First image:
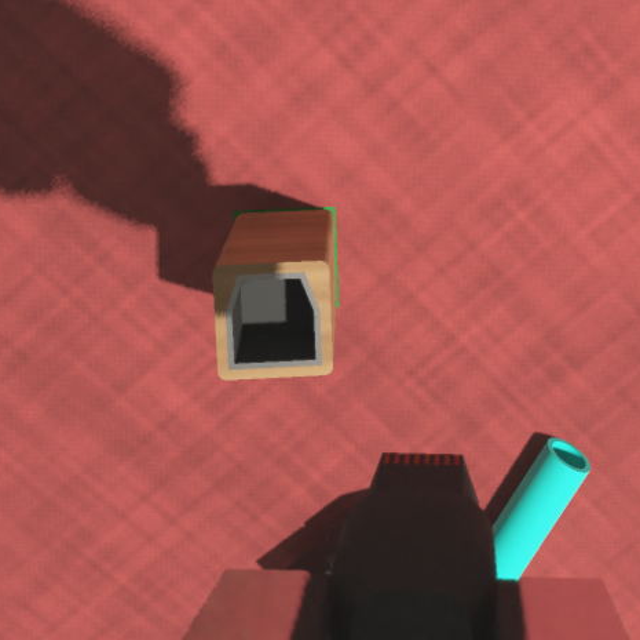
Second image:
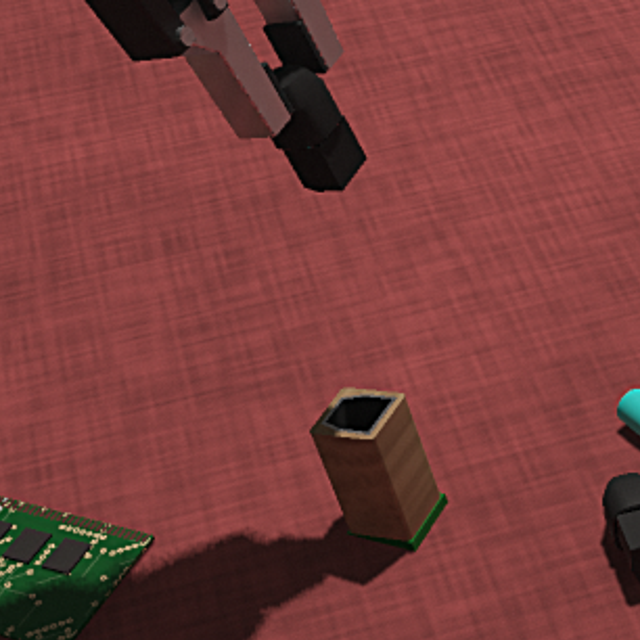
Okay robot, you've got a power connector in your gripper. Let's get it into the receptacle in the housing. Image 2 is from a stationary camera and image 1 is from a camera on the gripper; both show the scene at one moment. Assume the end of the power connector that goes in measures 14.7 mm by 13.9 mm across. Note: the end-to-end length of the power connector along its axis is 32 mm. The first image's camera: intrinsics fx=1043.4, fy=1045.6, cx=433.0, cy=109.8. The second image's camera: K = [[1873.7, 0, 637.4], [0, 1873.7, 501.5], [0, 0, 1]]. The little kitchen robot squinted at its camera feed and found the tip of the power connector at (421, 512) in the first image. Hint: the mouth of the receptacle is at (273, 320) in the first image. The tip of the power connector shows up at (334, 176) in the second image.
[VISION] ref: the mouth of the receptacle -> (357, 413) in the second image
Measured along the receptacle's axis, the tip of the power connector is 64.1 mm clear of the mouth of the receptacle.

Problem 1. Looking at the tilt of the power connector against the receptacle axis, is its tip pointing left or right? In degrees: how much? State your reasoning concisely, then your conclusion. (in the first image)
Tip at (421, 512)
20 mm back along its center line: (415, 592)
If it were straight, that would be at (434, 614)
The difference has a component of 20.0 px left
At about 9.69 px/mm, that's 20.0 / 9.69 = 2.1 mm
Its tail end leans asin(2.1 / 20) = 6° that way, so its tip points right
Answer: right, 6°
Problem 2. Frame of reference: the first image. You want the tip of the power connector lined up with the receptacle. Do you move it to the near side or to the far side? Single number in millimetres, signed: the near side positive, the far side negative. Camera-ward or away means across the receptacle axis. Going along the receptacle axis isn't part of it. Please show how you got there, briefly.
The first image: tip at (421, 512), receptacle at (273, 320)
The second image: tip at (334, 176), receptacle at (357, 413)
Let g be the gap along the axis, d the offset away from the first image's camera, and s the offset to the right in the first image
s ≈ 22.7 mm
In the first image it looks 19.0 mm out along the axis: 0.34 g + 0.93 d - 0.16 s = 19.0
In the second image it looks 61.6 mm out along the axis: 0.82 g - 0.4 d + 0.39 s = 61.6
Solving: g = 64.7 mm, d = 0.7 mm
Answer: 0.7
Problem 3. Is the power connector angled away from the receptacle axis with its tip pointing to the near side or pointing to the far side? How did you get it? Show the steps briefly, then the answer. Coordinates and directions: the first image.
If it were straight, the power connector would be seen about 30° from end-on
It's seen about 23° from end-on
Its tail end leans 30 - 23 = 7° to the near side, so its tip points to the far side
Answer: far side
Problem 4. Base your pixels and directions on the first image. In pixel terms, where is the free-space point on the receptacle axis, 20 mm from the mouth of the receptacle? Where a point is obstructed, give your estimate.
(264, 363)
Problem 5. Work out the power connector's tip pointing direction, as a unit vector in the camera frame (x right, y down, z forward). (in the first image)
[0.02, -0.03, 1.00]
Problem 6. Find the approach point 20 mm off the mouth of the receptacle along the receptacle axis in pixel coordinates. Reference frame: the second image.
(336, 357)
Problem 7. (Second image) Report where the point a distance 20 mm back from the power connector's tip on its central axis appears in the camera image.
(300, 115)
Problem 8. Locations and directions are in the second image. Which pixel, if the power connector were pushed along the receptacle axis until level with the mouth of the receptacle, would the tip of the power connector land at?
(401, 364)
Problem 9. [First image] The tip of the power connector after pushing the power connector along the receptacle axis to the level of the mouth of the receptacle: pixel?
(398, 327)
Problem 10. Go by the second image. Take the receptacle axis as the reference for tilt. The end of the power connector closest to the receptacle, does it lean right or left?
It leans right.
